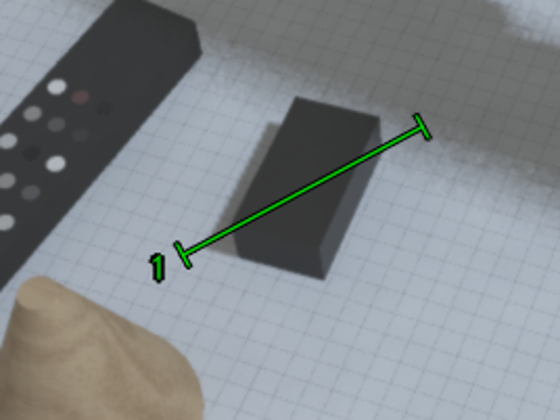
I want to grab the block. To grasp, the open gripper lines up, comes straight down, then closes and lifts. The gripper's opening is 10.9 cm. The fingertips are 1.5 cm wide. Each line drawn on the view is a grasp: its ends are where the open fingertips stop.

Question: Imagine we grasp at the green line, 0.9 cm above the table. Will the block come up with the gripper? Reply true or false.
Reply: true
